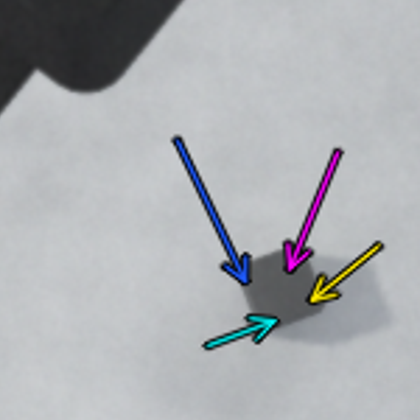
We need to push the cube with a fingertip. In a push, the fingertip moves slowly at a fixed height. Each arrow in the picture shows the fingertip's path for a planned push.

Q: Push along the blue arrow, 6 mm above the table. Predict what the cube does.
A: It slides, and turns counterclockwise by about 25° (seen from above).
